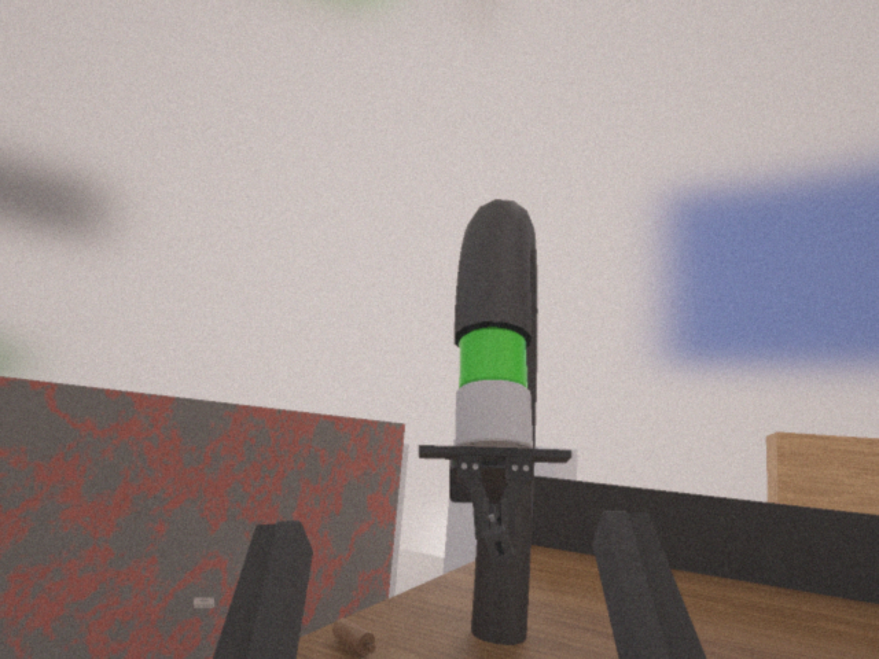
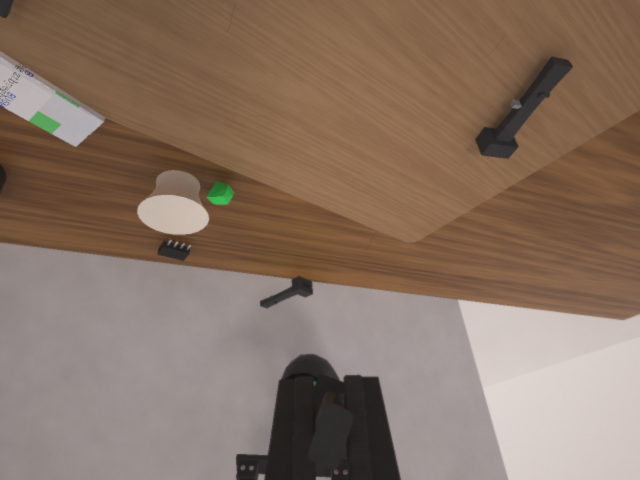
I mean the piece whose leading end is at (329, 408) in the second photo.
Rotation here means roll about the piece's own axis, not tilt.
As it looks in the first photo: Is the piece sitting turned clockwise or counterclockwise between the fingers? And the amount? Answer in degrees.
22 degrees counterclockwise
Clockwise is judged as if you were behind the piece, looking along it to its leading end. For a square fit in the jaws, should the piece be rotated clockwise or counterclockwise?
counterclockwise
